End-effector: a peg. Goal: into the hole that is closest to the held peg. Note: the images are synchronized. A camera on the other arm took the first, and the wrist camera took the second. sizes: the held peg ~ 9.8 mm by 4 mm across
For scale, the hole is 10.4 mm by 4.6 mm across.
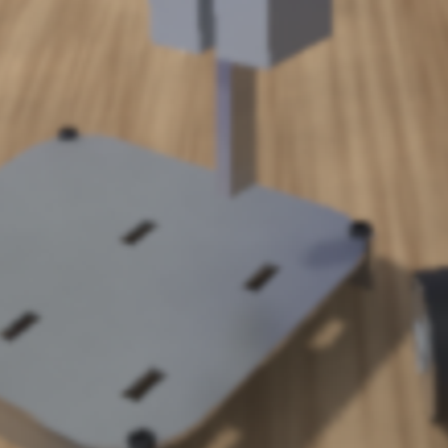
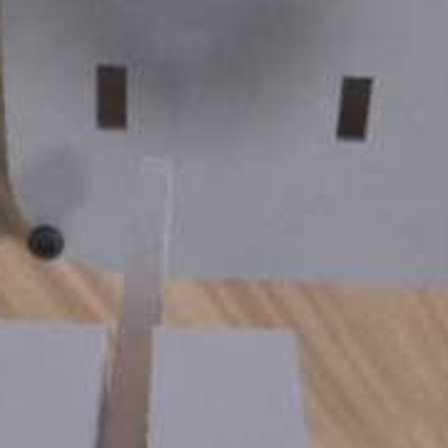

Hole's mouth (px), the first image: [261, 277]
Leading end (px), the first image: [236, 189]
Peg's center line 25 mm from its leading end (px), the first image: [237, 83]
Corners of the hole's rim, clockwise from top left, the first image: [239, 286], [266, 262], [283, 268], [256, 293]
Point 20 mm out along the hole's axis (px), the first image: [254, 203]
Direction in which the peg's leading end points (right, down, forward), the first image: [-0.01, 0.97, 0.23]
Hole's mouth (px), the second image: [111, 98]
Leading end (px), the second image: [155, 186]
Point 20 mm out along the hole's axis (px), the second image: [94, 159]
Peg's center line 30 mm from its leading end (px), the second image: [136, 364]
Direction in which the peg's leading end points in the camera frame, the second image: [0.08, -0.61, 0.79]
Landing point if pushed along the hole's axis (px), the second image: [164, 125]
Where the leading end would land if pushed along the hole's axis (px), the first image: [243, 257]
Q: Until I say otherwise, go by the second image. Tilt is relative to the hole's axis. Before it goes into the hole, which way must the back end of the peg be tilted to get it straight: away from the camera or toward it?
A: The back end must be tilted 10° toward the camera.
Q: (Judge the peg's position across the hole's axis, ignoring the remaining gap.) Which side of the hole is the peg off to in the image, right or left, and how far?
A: Right, 8.5 mm
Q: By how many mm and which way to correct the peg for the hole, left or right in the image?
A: 8.5 mm left
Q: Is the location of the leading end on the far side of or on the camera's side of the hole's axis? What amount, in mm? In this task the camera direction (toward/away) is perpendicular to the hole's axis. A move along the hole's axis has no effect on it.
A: Far side, 2.6 mm
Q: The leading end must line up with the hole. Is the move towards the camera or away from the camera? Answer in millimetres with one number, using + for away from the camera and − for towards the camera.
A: -2.6
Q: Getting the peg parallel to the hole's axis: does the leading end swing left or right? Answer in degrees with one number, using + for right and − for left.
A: 2
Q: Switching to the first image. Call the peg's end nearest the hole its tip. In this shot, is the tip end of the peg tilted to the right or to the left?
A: It's tilted to the left.
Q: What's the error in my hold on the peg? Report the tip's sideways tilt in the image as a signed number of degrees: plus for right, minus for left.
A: -6°
